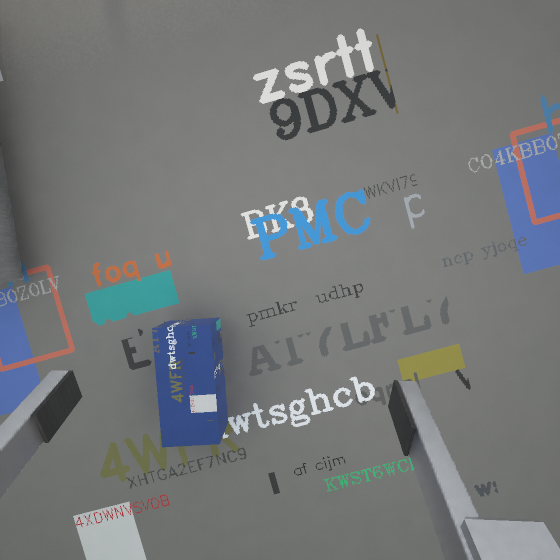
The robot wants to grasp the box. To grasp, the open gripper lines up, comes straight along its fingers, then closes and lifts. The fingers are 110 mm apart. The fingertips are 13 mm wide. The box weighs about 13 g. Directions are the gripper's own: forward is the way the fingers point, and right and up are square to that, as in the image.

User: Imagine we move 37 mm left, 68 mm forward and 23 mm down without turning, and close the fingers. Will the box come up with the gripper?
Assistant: Yes.

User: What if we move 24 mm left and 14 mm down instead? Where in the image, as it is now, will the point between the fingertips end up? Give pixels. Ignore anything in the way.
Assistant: (169, 413)

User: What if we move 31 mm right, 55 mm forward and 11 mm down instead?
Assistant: (312, 325)

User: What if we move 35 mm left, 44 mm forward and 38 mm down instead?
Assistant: (183, 377)

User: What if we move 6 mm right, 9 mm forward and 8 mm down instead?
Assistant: (252, 386)

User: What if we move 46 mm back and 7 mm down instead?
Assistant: (203, 556)

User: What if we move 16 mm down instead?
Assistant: (235, 420)

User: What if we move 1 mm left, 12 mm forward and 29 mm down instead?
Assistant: (238, 416)

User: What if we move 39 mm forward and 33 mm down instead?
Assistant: (248, 378)
